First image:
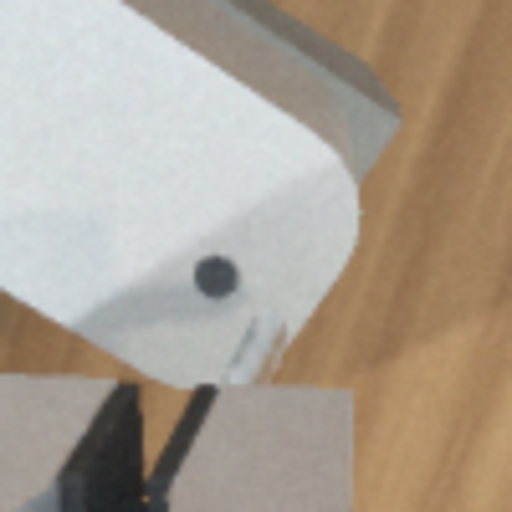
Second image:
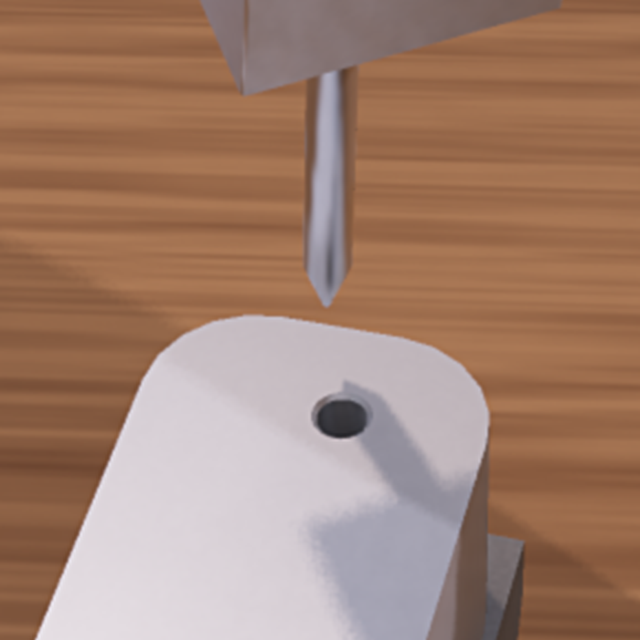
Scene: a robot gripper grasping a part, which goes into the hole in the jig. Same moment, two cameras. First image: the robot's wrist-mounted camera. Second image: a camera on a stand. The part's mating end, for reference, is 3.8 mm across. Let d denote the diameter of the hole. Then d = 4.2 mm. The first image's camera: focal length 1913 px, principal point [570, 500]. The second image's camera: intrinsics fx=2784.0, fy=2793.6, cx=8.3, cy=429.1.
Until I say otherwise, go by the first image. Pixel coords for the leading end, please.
[277, 313]

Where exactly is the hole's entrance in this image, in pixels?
[216, 279]

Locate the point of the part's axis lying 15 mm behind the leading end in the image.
[250, 371]

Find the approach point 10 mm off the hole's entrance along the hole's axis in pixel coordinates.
[211, 314]

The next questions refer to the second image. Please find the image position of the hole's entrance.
[341, 415]

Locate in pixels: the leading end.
[326, 304]

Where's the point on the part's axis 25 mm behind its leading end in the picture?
[331, 108]

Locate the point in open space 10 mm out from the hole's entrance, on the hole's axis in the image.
[337, 332]

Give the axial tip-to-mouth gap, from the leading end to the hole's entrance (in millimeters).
7 mm

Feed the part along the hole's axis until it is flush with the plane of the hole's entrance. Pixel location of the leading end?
[329, 361]

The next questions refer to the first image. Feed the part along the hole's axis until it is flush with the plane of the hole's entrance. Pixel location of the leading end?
[278, 289]

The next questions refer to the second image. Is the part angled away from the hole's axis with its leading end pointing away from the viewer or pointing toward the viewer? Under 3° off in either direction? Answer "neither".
Away

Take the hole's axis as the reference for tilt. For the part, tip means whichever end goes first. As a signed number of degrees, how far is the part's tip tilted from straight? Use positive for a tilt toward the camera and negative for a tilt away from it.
-8.0°

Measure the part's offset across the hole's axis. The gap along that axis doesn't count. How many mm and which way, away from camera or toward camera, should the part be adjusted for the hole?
6 mm toward the camera.

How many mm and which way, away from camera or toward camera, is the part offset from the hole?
6 mm away from the camera.

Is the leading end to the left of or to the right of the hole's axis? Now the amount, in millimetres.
Left, 1 mm

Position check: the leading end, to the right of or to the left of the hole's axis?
Left
